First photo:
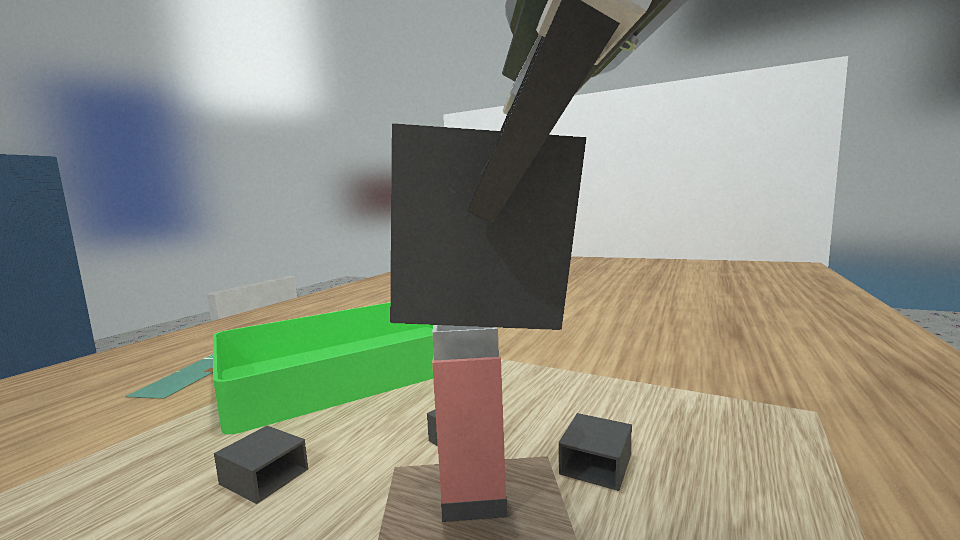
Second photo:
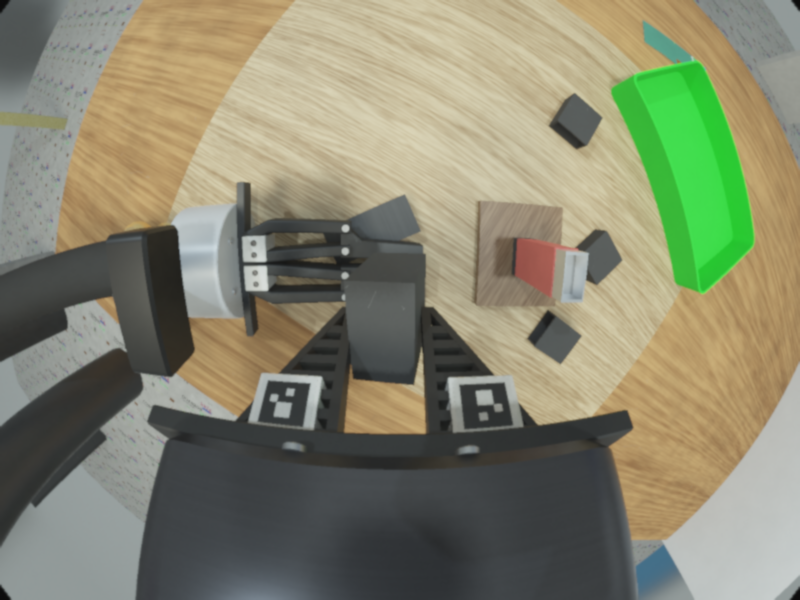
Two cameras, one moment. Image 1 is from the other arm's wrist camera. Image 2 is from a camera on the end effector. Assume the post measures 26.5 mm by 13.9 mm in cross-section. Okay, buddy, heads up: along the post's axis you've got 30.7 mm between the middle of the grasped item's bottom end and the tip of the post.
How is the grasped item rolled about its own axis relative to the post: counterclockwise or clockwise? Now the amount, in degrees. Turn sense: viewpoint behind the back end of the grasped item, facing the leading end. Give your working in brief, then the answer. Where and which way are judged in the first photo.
Across its leading end, its midline runs from (397, 305) to (550, 311)
Matched to the post, that would run from (397, 305) to (550, 311)
So it's rolled about 0°
So: 0°
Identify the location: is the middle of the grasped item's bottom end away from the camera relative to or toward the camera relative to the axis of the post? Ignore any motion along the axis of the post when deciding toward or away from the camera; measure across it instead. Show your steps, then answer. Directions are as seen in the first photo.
The first photo: leading end at (474, 308), post at (464, 325)
The second photo: leading end at (400, 293), post at (575, 277)
Let g be the gap along the axis, d the offset away from the first photo's camera, and s the offset to the right in the first photo
s ≈ 3.0 mm
In the first photo it looks 3.3 mm out along the axis: 0.96 g + 0.29 d = 3.3
In the second photo it looks -55.5 mm out along the axis: 0.53 g + 0.81 d + 0.24 s = -55.5
Solving: g = 30.4 mm, d = -89.3 mm
So: toward
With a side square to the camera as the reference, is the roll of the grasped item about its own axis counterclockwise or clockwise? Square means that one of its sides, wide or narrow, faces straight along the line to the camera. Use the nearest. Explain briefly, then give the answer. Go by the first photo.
Across its leading end, its midline runs from (397, 305) to (550, 311)
Square to the camera, that would run from (397, 303) to (551, 313)
So it's rolled about 4° counterclockwise
So: counterclockwise
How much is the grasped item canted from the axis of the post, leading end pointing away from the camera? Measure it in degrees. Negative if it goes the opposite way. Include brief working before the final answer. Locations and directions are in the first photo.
If it were straight, the grasped item would be seen about 75° from end-on
It's seen about 69° from end-on
Its back end leans 75 - 69 = 6° toward the camera, so its leading end points away from the camera
So: 6
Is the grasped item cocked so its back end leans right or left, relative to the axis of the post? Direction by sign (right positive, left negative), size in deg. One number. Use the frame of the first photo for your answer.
6
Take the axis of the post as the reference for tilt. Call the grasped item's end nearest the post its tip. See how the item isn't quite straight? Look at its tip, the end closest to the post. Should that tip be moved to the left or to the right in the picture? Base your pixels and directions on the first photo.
Right
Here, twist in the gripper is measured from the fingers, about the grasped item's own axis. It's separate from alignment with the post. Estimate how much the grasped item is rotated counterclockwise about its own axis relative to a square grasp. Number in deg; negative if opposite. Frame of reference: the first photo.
1
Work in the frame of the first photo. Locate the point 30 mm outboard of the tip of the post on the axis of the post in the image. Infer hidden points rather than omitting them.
(461, 254)
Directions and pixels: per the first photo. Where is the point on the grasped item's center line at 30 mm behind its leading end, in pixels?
(485, 156)
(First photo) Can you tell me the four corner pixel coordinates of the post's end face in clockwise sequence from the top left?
(434, 322), (494, 318), (497, 328), (432, 332)
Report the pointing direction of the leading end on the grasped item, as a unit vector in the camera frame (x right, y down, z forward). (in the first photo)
[-0.07, 0.96, 0.28]
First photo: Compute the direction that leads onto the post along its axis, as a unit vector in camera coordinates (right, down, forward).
[0.04, 0.98, 0.17]
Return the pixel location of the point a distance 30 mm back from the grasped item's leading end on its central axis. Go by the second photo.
(383, 329)
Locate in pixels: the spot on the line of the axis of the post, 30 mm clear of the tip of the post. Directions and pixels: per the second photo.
(606, 291)
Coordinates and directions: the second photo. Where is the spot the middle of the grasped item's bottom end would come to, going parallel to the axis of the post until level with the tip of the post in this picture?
(403, 277)
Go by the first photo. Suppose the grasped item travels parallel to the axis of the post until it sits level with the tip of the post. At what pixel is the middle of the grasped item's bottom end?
(481, 446)
